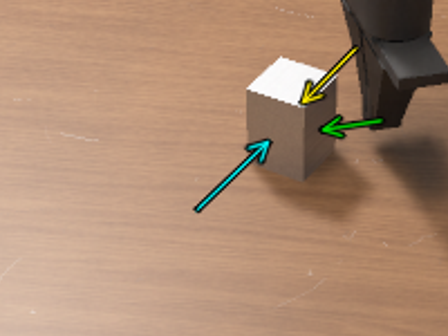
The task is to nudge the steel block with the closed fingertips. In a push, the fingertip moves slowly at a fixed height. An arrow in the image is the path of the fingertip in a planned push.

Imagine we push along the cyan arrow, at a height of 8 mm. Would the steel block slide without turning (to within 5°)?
No.
